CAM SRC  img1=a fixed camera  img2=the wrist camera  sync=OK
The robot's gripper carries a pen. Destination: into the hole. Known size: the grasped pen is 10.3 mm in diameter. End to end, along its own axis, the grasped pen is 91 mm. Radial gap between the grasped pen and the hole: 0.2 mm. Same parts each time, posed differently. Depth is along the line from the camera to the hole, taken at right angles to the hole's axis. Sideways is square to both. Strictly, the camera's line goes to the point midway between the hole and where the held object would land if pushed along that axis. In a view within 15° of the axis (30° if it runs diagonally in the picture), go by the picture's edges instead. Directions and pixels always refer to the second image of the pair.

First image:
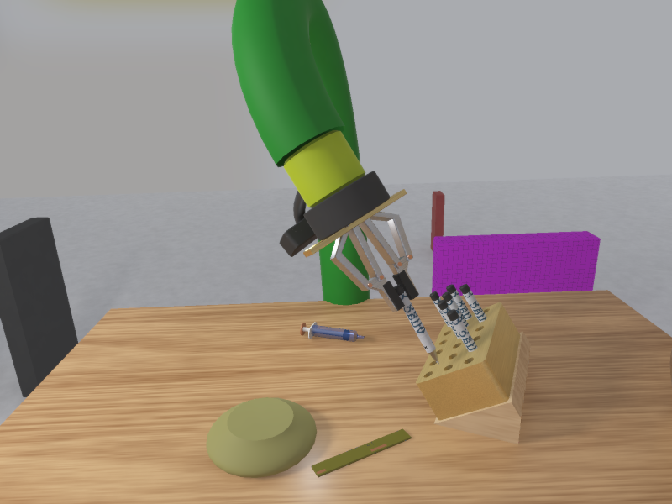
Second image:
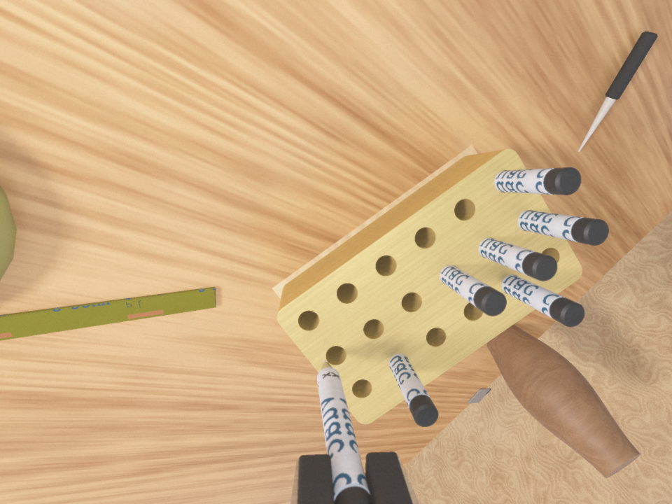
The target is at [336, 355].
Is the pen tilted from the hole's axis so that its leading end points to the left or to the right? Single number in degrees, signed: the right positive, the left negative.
-2
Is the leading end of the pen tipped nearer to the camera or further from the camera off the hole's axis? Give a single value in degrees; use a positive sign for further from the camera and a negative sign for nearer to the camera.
-1
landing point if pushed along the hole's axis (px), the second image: [324, 352]

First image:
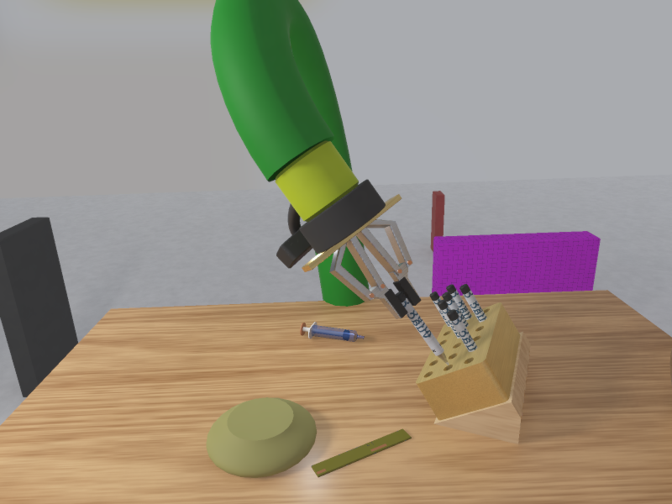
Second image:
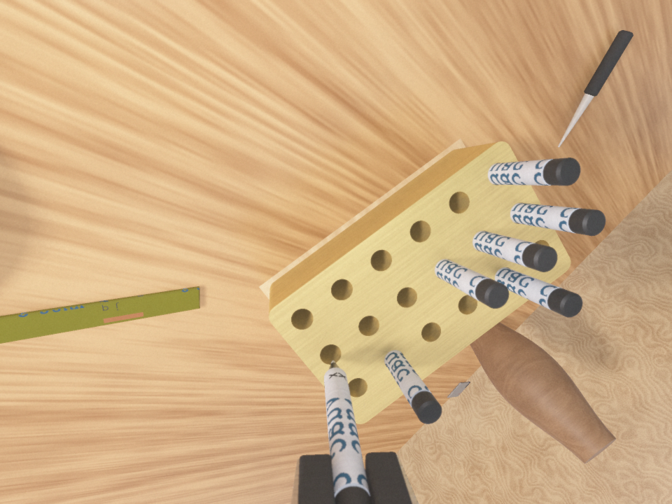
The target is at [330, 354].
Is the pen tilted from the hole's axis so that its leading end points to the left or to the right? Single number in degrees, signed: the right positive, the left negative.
5
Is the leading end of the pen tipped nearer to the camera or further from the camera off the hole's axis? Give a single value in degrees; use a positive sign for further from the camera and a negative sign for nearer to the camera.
2
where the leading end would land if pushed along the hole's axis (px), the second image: [332, 358]

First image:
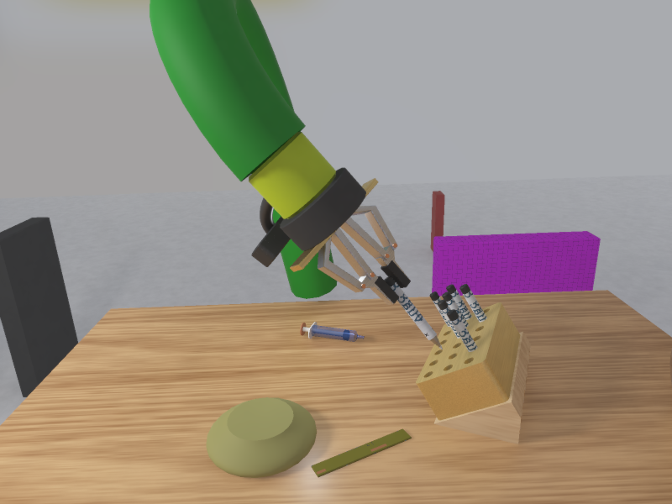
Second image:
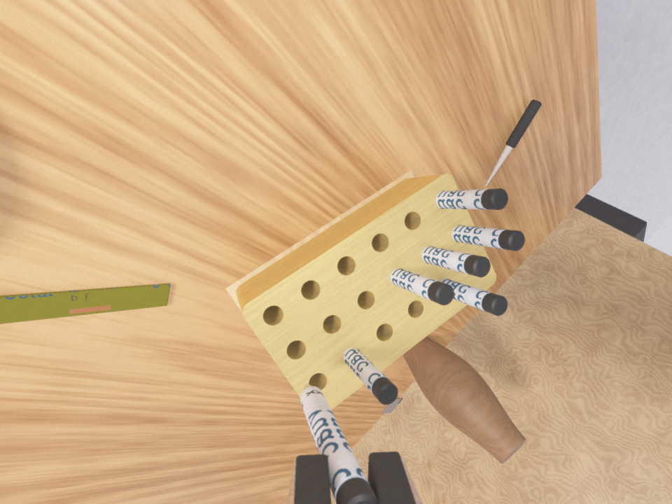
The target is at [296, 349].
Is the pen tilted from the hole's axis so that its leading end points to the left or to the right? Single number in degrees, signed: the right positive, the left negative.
2
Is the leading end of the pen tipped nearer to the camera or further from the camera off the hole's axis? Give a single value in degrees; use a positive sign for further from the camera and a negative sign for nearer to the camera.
7
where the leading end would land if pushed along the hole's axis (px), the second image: [295, 365]

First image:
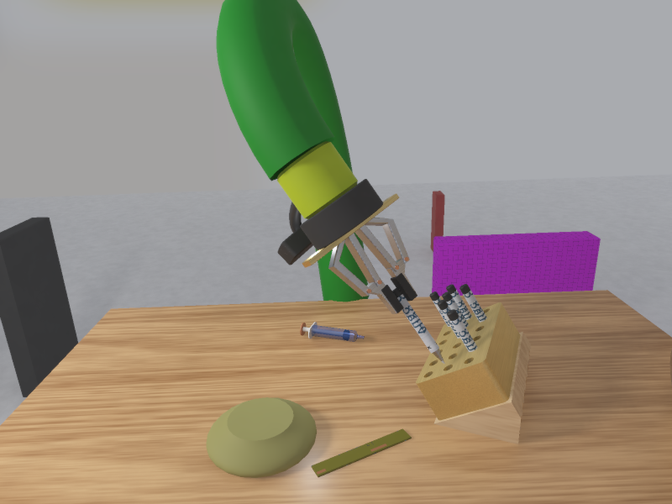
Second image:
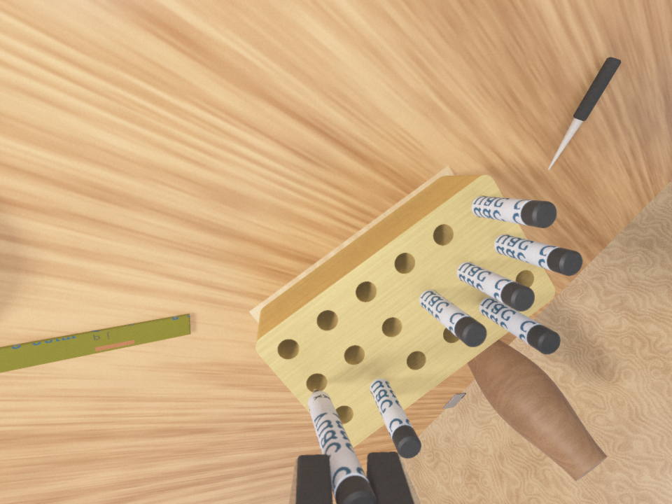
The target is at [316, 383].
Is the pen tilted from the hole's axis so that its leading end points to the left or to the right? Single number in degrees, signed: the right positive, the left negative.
-4
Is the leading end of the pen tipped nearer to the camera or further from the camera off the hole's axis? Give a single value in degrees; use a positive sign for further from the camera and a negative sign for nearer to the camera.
11
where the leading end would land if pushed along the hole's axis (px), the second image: [313, 383]

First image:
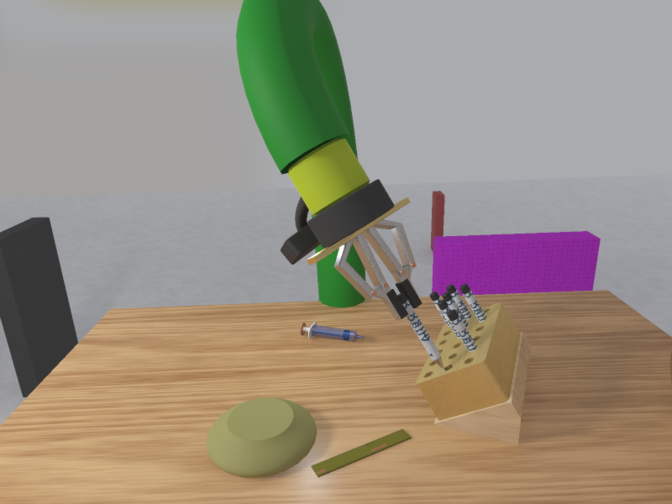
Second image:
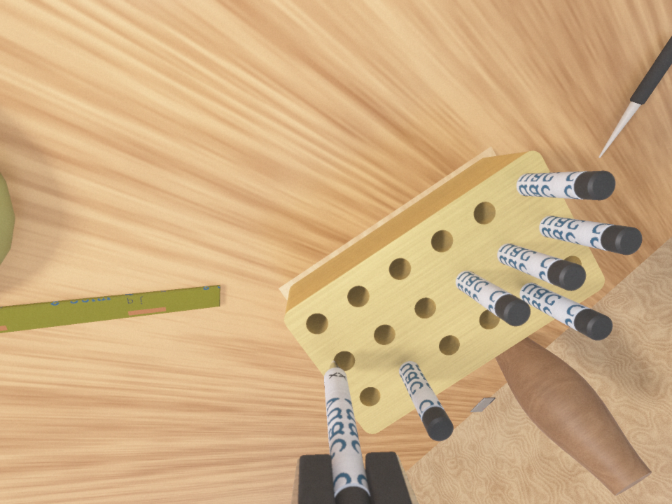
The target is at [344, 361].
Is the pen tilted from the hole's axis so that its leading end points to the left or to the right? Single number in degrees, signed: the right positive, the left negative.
0
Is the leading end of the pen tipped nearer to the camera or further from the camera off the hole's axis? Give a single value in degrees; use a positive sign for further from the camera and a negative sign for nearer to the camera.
0
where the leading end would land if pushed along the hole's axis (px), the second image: [333, 361]

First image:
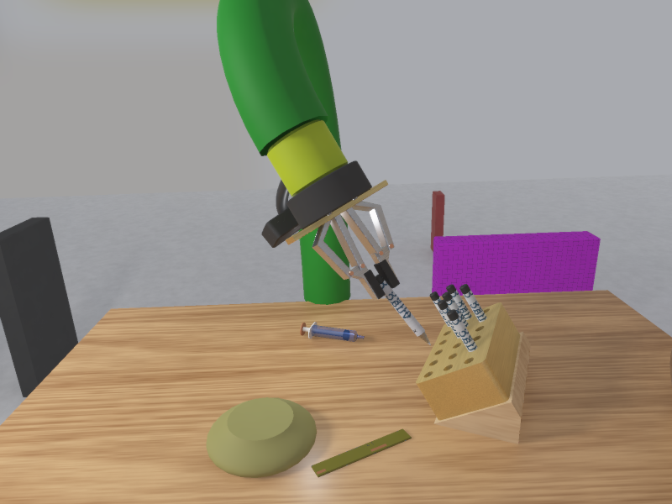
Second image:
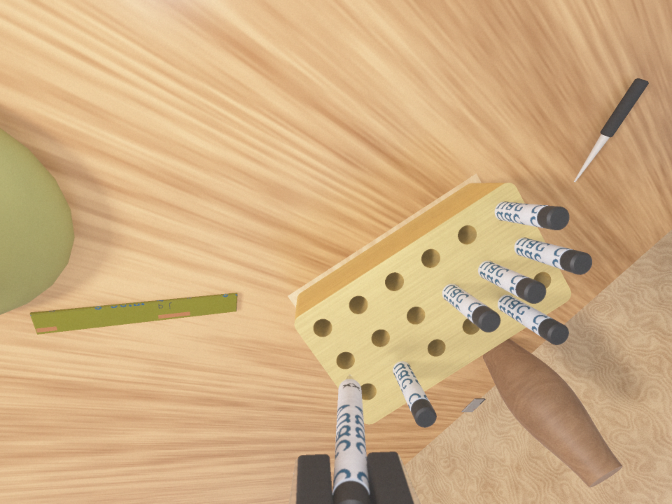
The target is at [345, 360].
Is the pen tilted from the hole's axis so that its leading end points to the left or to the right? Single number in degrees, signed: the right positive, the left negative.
5
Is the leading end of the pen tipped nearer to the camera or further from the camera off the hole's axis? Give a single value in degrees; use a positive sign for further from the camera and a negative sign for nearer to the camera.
7
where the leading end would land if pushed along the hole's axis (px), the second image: [344, 350]
